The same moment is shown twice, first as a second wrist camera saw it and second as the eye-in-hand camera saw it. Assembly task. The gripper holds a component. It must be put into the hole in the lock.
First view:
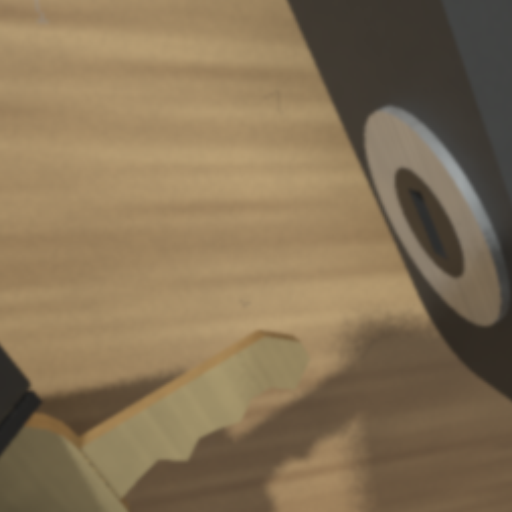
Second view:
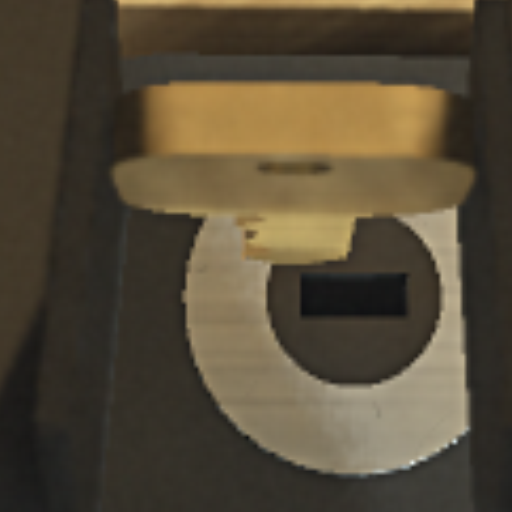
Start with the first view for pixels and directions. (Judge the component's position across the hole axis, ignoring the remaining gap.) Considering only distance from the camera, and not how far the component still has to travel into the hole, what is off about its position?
It is too far from the camera

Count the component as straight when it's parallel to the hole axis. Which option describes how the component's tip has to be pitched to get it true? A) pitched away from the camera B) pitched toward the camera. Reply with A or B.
B

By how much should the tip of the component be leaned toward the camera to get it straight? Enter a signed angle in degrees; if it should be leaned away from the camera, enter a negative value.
3°
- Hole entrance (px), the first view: (428,224)
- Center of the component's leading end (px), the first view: (301,347)
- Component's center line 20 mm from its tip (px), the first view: (134,451)
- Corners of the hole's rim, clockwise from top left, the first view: (408,187), (421,191), (448,259), (435,253)
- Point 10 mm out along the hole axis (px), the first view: (352,268)
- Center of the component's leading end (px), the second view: (290,244)
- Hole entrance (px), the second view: (354,295)
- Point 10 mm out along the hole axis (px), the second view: (358,270)
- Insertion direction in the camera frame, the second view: [-0.05, 0.41, 0.91]
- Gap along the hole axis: 18.8 mm
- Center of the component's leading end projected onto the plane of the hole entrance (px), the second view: (289,292)
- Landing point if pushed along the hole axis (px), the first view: (443,262)

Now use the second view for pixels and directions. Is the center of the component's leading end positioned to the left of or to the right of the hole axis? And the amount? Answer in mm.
5.0 mm left

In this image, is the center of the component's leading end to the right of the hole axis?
No
